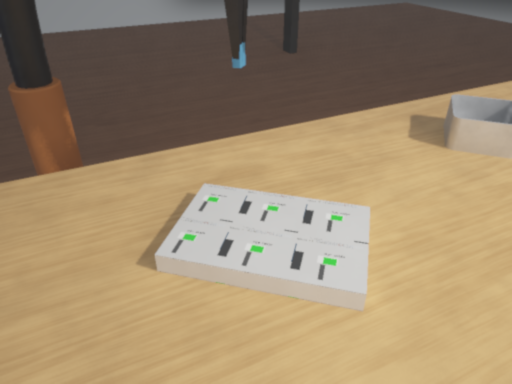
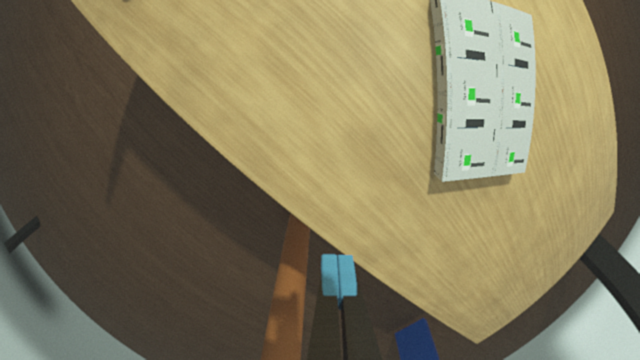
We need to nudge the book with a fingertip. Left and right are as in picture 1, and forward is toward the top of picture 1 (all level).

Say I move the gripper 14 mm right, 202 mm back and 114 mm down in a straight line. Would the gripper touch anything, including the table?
Yes
